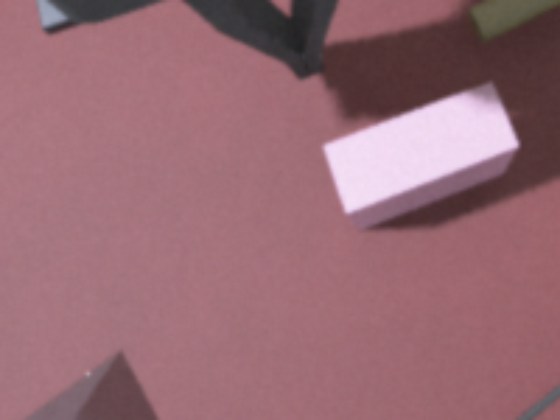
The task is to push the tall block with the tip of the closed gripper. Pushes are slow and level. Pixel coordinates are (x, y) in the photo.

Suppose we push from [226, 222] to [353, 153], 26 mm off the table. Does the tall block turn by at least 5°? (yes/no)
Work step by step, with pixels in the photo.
In the photo, it goes mostly right.
The center of mass is at [421, 160].
The push's line passes above the center of mass.
Pushing right, above the center of mass, turns it clockwise.
Answer: yes
